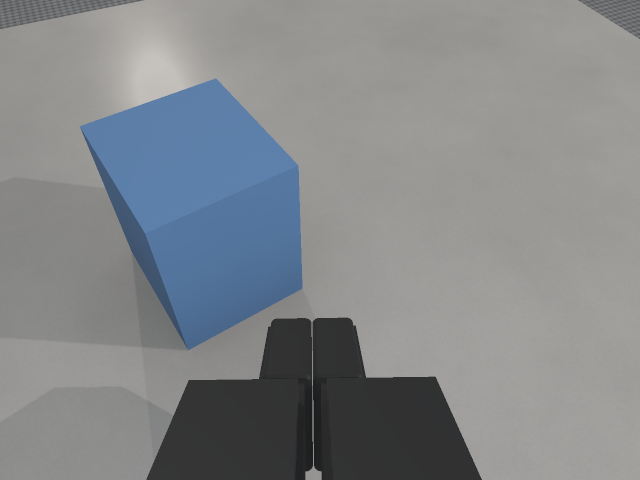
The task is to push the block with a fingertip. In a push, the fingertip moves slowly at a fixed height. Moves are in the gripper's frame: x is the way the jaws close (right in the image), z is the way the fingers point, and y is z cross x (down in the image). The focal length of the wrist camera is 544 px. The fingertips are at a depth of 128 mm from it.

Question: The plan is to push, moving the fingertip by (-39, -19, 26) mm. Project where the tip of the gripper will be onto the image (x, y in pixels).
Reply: (168, 253)

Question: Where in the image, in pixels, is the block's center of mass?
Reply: (202, 215)

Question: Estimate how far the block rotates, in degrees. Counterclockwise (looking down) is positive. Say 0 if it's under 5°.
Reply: -26
